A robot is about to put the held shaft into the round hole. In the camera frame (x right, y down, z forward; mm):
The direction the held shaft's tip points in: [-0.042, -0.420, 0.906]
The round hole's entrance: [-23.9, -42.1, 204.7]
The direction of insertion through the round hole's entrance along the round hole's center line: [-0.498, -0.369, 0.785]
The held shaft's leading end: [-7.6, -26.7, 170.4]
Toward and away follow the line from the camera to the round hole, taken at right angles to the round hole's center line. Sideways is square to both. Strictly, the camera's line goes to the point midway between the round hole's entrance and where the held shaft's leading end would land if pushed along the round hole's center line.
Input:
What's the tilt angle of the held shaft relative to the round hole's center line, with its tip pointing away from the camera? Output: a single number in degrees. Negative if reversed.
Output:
24
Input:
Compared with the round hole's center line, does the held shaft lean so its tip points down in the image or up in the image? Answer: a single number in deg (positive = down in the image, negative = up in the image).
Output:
-14
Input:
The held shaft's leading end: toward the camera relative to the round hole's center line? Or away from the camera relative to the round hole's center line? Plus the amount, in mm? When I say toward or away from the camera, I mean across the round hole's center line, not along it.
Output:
4.3 mm toward
